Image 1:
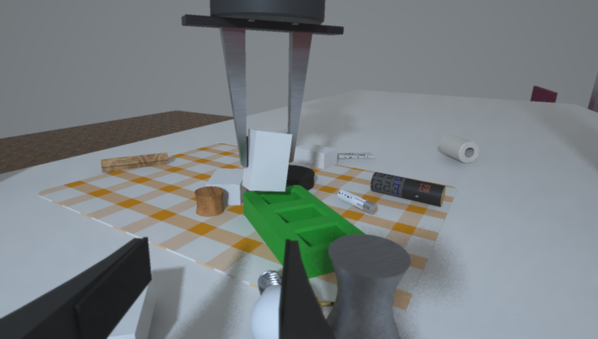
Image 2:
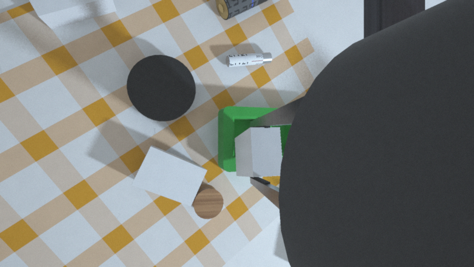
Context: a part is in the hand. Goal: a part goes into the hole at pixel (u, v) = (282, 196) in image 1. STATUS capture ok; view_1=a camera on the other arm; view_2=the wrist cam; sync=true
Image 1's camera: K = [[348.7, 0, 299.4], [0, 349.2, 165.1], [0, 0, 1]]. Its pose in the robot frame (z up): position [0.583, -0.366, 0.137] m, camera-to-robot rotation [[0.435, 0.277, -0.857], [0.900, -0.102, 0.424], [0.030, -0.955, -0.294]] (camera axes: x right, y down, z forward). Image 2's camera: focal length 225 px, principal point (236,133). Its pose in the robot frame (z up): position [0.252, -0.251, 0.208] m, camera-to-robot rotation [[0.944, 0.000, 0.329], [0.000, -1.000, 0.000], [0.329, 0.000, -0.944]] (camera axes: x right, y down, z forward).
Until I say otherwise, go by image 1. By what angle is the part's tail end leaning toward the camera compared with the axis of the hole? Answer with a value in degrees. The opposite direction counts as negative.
-10
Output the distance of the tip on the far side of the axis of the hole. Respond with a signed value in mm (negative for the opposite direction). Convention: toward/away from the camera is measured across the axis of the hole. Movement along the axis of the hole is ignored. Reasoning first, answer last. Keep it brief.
Image 1: tip at (263,188), hole at (282,196)
Image 2: tip at (247,156), hole at (246,136)
Let g be the gap along the axis, d the offset away from image 1's camera, and s the offset to the right in image 1
s ≈ -16.4 mm
In image 1 it looks 6.3 mm out along the axis: 0.93 g + 0.38 d + 0.01 s = 6.3
In image 2 it looks 1.5 mm out along the axis: 0.37 g - 0.88 d + 0.31 s = 1.5
Solving: g = 8.5 mm, d = -3.9 mm
Answer: -3.9
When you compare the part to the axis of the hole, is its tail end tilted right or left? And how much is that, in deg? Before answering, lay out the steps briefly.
Tip at (263,188)
30 mm back along its center line: (267,153)
If it were straight, that would be at (263,154)
The difference has a component of 4.1 px right
At about 1.21 px/mm, that's 4.1 / 1.21 = 3.4 mm
Its tail end leans asin(3.4 / 30) = 7° that way, so its tip points left
Answer: 7 degrees right
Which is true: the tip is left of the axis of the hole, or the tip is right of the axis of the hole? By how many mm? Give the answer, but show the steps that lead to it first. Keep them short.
Tip at (263,188), hole at (282,196)
Gap along the axis ≈ 8.6 mm
Pushed straight in, it lands at (263,197)
Its miss has a component of 19.0 px left
Scale that way ≈ 1.16 px/mm
Offset = 19.0 / 1.16 = 16.4 mm
Answer: 16.4 mm left
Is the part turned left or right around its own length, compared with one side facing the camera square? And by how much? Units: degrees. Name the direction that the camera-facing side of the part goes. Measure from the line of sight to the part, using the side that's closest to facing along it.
22 degrees right
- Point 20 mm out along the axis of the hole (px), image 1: (282,174)
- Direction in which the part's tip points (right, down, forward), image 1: [-0.13, 0.98, 0.12]
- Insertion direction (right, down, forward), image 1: [-0.03, 0.96, 0.29]
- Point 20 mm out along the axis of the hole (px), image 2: (255,136)
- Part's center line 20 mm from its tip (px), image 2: (254,154)
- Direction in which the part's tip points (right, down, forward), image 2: [-0.22, 0.17, 0.96]
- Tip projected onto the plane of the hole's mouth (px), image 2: (243,155)
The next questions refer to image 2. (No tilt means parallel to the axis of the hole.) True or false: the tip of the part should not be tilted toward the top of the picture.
False
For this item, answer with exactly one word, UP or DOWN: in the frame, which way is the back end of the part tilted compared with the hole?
UP
